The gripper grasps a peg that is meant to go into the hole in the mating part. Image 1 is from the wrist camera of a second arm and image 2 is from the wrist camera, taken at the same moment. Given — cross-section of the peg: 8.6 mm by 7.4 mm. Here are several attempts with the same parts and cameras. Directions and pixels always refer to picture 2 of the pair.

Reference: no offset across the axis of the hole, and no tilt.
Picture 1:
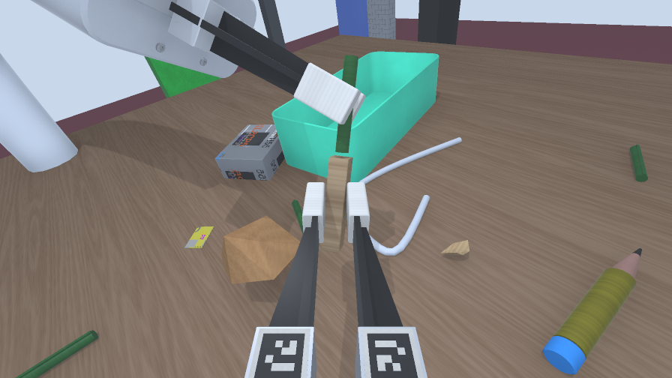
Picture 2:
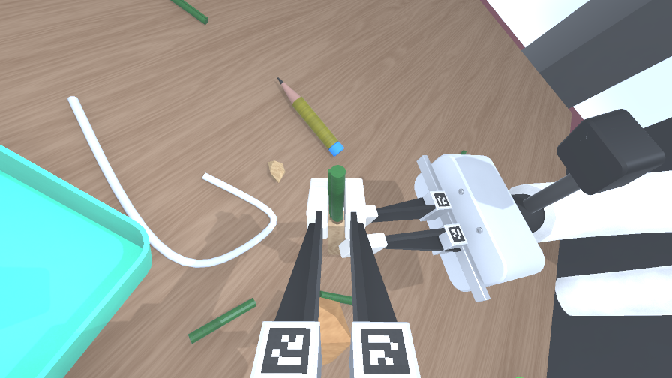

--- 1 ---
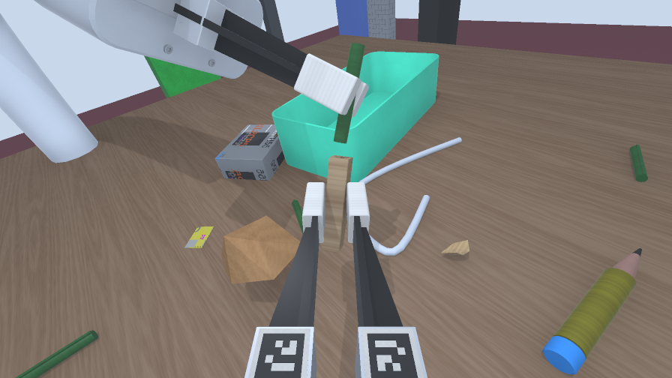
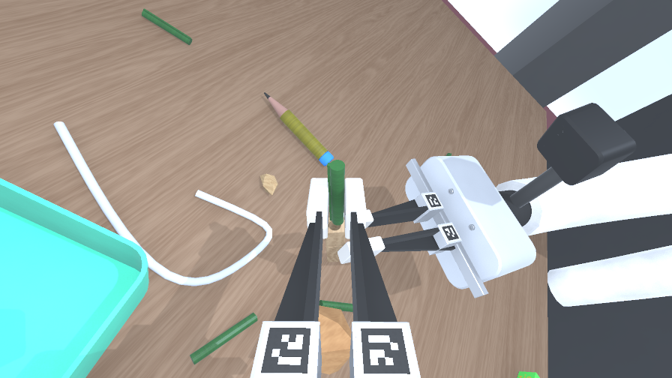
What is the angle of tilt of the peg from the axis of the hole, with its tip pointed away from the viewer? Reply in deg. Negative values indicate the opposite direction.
-5

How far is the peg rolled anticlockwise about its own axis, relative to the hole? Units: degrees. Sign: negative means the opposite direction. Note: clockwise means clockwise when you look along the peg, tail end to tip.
-14

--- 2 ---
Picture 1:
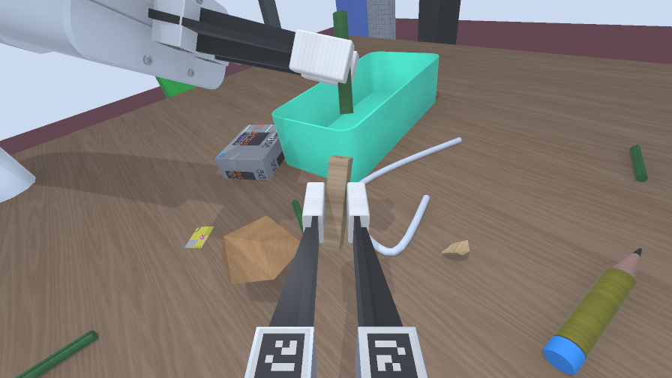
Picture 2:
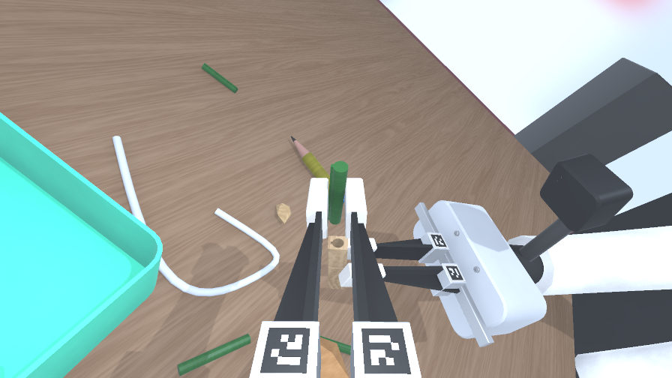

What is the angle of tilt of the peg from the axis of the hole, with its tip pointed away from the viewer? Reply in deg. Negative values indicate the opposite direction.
10

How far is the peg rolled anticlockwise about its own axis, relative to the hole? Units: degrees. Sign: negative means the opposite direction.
-4
